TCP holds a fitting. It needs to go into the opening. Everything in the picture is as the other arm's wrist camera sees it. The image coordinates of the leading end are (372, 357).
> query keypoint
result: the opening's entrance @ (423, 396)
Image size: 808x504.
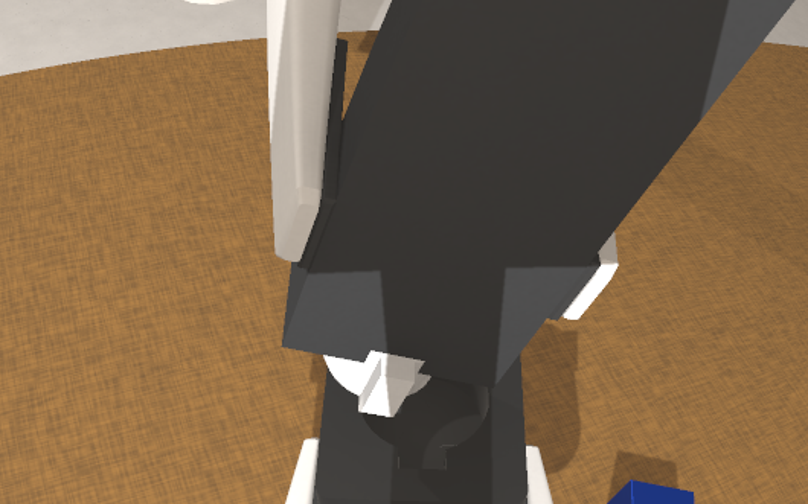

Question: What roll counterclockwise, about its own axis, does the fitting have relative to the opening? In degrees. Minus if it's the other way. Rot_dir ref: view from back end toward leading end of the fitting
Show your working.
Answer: Across its leading end, its midline runs from (324, 348) to (419, 367)
Matched to the opening, that would run from (325, 346) to (419, 368)
So it's rolled about 3° counterclockwise
Answer: 3
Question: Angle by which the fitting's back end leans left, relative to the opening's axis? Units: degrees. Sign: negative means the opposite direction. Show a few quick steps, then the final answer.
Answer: Leading end at (372, 357)
50 mm back along its center line: (511, 105)
If it were straight, that would be at (369, 77)
The difference has a component of 144.2 px right
At about 9.17 px/mm, that's 144.2 / 9.17 = 15.7 mm
Its back end leans asin(15.7 / 50) = 18° that way, so its leading end points left
Answer: -18
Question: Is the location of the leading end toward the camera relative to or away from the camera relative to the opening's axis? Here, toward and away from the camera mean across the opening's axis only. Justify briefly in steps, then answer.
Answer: Leading end at (372, 357), opening at (423, 396)
Gap along the axis ≈ 7.4 mm
Pushed straight in, it lands at (373, 385)
Its miss has a component of 10.0 px away from the camera
Scale that way ≈ 5.09 px/mm
Offset = 10.0 / 5.09 = 2.0 mm
Answer: away
